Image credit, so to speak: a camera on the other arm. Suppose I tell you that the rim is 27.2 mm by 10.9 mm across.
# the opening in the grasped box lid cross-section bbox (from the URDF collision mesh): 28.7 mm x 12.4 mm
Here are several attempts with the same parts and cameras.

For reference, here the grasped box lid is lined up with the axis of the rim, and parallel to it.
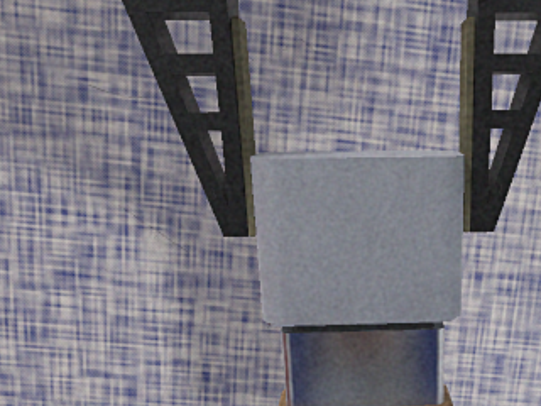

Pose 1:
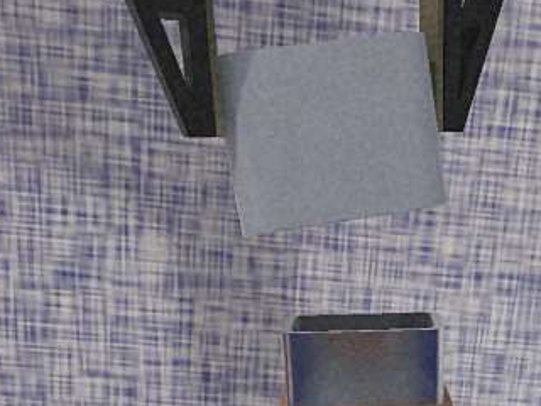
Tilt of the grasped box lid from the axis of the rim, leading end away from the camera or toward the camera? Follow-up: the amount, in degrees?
Toward, 8 degrees
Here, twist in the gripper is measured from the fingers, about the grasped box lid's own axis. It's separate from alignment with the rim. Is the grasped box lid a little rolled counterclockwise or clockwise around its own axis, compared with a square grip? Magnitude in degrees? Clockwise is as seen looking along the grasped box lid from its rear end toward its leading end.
Clockwise, 16 degrees
